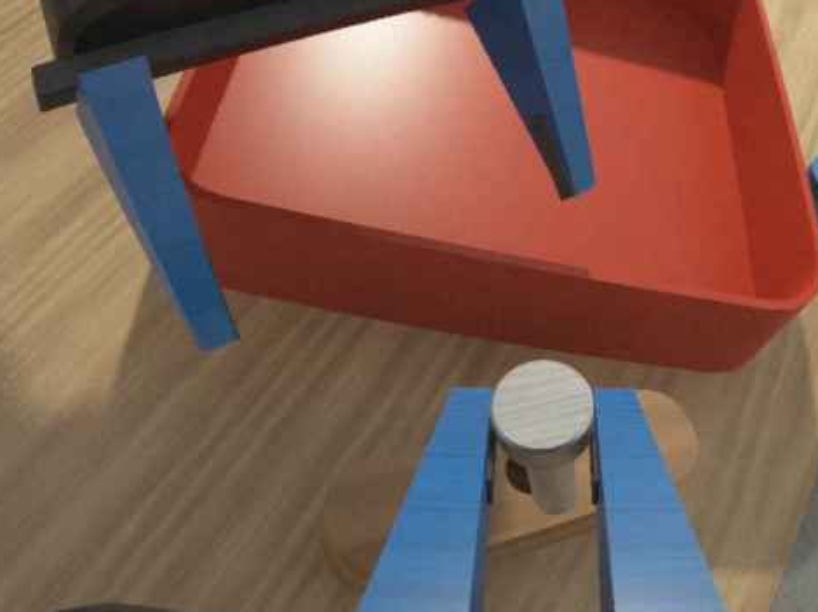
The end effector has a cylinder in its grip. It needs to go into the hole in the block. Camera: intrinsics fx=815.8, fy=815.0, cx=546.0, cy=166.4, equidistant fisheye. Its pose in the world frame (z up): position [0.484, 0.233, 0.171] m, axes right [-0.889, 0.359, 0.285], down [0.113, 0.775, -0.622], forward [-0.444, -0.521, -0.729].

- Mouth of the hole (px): [530, 470]
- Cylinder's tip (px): [555, 494]
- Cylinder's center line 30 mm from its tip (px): [545, 431]
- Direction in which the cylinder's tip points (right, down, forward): [0.06, 0.65, 0.75]
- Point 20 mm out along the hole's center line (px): [561, 434]
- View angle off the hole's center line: 24°
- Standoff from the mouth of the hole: 10.6 mm
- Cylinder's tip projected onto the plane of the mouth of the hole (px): [538, 510]
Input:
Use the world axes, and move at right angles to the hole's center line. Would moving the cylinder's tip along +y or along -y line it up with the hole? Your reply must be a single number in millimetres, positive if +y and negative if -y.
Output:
-7.9
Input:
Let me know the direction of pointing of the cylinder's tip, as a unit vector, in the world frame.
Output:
[-0.31, 0.13, -0.94]
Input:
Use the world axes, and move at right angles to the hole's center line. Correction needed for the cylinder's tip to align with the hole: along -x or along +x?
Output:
-x
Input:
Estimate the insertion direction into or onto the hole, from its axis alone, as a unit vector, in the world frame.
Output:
[0.00, 0.00, -1.00]
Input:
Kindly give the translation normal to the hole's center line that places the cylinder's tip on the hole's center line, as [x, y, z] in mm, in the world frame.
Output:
[-1.4, -7.9, 0.0]
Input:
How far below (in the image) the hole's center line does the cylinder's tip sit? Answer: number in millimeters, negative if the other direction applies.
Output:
7.9
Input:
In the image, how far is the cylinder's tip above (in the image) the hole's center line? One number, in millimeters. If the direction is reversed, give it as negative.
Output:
-7.9
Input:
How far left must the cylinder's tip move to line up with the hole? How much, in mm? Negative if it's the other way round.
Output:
1.7
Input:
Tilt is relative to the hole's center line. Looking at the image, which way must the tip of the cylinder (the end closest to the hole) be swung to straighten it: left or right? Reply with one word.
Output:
left
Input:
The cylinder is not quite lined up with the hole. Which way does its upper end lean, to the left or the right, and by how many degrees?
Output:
To the left, 20°
